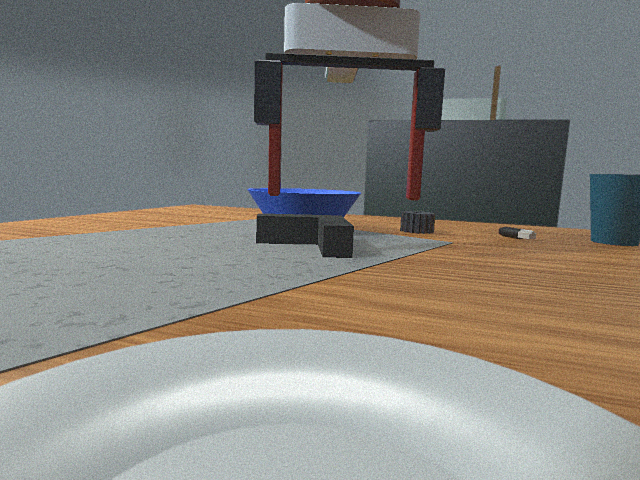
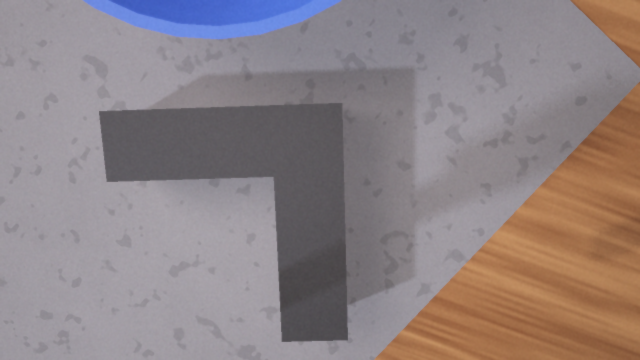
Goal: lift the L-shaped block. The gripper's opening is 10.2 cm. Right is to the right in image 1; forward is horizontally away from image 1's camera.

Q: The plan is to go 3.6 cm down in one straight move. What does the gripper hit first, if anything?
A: Nothing
